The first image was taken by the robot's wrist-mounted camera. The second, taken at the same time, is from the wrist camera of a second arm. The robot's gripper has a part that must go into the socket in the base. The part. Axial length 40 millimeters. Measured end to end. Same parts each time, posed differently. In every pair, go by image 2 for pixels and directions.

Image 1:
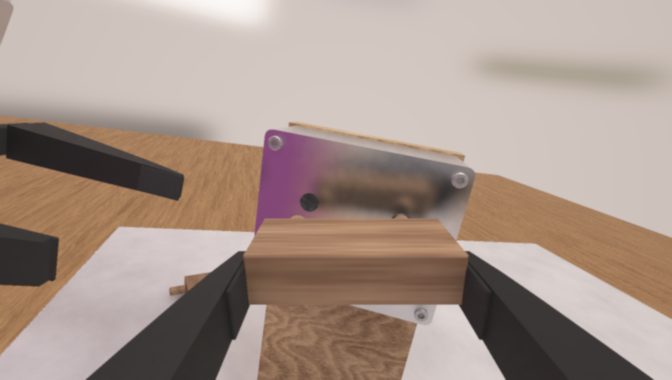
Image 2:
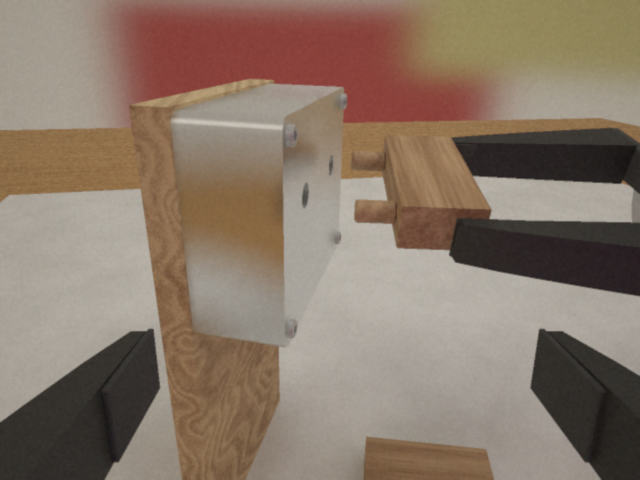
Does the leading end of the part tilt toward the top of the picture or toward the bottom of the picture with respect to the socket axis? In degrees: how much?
down, 3°

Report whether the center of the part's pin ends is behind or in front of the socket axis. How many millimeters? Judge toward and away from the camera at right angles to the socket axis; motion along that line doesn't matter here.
behind, 0.2 mm

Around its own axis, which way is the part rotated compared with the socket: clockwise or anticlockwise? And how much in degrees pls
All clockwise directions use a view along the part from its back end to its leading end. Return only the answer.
anticlockwise, 9°

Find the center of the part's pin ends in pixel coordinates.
(353, 183)

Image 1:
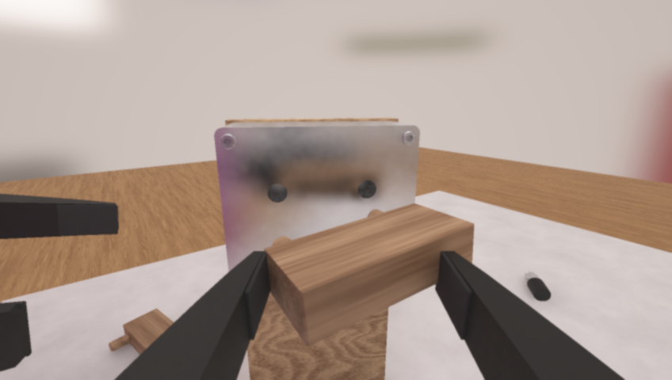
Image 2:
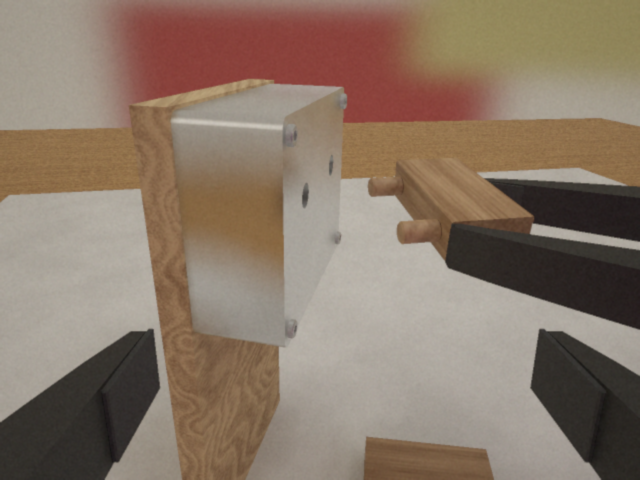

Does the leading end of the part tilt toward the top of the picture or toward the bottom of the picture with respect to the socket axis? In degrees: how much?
down, 8°

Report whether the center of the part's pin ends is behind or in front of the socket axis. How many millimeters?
behind, 3.0 mm

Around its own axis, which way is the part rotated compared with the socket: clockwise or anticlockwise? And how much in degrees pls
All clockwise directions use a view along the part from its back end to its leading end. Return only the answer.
anticlockwise, 4°

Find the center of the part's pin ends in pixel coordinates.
(382, 207)
